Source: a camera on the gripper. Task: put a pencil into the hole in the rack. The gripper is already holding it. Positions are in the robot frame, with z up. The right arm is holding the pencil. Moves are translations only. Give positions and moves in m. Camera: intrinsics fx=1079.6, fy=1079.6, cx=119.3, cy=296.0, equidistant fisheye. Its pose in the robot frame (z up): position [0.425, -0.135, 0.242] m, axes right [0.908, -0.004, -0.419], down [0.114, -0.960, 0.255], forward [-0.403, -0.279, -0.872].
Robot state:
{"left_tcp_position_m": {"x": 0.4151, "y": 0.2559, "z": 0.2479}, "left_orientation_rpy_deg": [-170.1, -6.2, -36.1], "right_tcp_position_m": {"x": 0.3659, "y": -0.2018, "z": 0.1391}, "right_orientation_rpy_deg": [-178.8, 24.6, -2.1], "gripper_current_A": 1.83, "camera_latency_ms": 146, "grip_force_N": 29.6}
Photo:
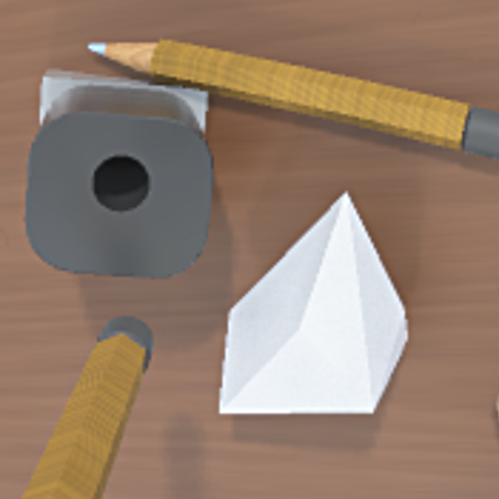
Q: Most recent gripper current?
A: 1.83 A

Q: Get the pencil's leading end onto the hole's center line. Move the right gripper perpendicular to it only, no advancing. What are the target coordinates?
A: {"x": 0.3651, "y": -0.1771, "z": 0.1404}

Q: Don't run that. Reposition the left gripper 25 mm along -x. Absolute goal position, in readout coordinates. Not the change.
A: {"x": 0.3901, "y": 0.2559, "z": 0.2479}
